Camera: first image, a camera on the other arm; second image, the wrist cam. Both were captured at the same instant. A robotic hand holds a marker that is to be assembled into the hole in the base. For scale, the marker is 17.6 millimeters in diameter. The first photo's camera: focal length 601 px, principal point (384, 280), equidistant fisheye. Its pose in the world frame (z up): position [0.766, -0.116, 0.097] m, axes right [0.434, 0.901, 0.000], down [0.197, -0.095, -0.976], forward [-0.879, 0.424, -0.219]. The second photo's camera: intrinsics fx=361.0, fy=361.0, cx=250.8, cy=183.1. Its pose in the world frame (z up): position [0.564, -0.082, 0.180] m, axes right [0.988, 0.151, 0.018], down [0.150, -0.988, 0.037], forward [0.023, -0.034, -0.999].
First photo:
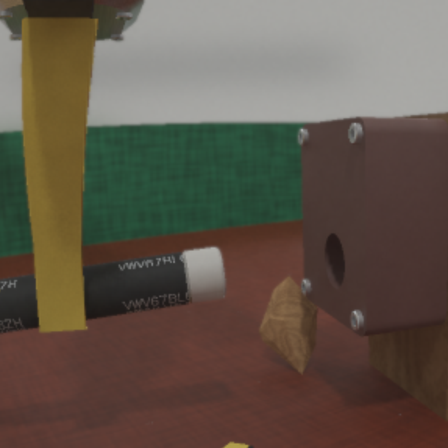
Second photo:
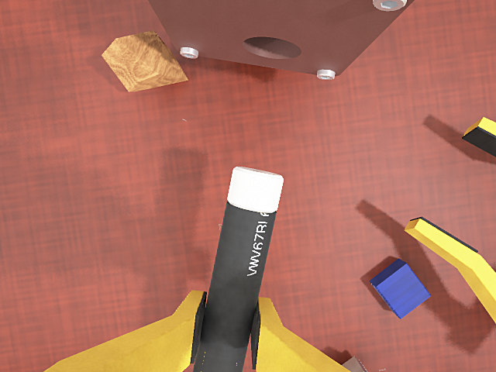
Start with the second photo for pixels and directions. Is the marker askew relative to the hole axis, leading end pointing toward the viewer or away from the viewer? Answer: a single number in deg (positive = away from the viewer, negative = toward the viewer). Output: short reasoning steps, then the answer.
Leading end at (259, 171)
50 mm back along its center line: (230, 308)
If it were straight, that would be at (237, 313)
The difference has a component of 3.4 px away from the viewer
At about 1.11 px/mm, that's 3.4 / 1.11 = 3.1 mm
Its tail end leans asin(3.1 / 50) = 4° that way, so its leading end points toward the viewer
So: -4
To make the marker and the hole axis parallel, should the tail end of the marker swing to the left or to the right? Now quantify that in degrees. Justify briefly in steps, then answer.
Leading end at (259, 171)
50 mm back along its center line: (230, 308)
If it were straight, that would be at (237, 313)
The difference has a component of 7.4 px to the left
At about 2.85 px/mm, that's 7.4 / 2.85 = 2.6 mm
Its tail end leans asin(2.6 / 50) = 3° that way, so its leading end points to the right
So: right, 3°
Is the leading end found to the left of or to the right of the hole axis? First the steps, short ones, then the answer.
Leading end at (259, 171), hole at (271, 48)
Gap along the axis ≈ 41.4 mm
Pushed straight in, it lands at (277, 49)
Its miss has a component of 6.0 px to the right
Scale that way ≈ 2.96 px/mm
Offset = 6.0 / 2.96 = 2.0 mm
So: right
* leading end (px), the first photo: (221, 272)
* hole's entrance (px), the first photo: (334, 260)
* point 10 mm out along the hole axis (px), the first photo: (308, 263)
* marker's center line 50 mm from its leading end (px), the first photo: (75, 294)
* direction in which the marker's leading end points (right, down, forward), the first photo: [0.92, -0.15, 0.36]
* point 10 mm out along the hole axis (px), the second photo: (267, 78)
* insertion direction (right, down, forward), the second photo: [0.15, -0.99, -0.03]
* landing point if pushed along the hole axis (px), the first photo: (336, 262)
